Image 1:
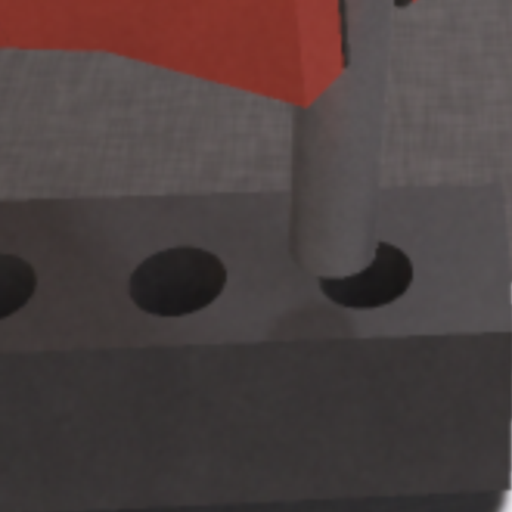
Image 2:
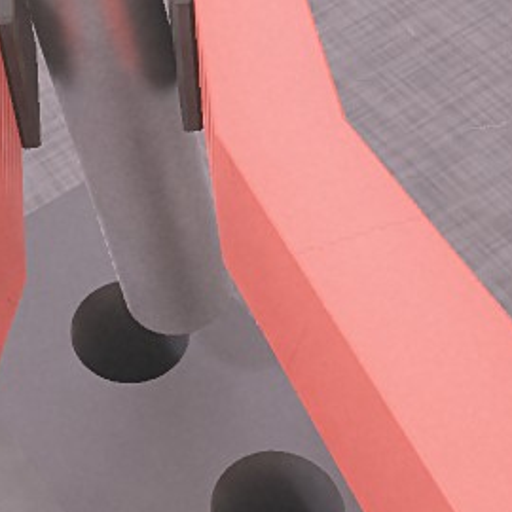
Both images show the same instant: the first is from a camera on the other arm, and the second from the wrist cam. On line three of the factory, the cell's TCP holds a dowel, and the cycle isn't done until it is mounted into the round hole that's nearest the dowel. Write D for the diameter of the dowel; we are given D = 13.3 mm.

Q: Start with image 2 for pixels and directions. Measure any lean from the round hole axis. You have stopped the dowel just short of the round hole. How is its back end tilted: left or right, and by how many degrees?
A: Left, 7°

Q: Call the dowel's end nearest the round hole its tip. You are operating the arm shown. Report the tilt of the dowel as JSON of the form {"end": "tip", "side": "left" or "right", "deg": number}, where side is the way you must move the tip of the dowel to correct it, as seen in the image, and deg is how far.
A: {"end": "tip", "side": "left", "deg": 7}

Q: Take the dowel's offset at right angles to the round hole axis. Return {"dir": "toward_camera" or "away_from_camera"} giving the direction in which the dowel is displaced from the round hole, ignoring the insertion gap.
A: {"dir": "toward_camera"}

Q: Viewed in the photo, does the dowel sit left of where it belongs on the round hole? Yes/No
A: No

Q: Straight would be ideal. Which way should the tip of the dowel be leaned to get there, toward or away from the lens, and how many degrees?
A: Away from the lens, 3°
